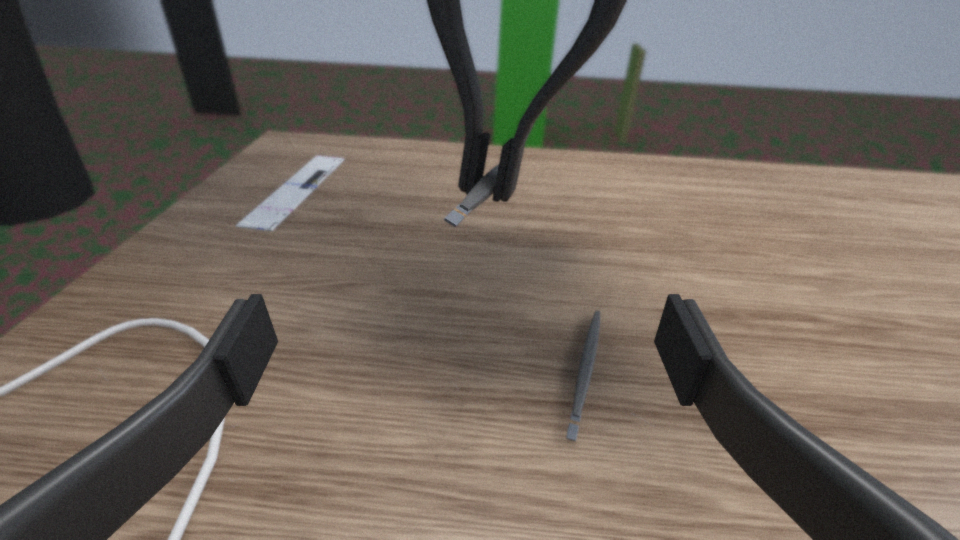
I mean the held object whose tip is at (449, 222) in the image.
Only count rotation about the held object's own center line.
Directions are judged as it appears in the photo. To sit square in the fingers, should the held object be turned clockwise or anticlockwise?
anticlockwise
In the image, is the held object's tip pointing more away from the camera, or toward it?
toward
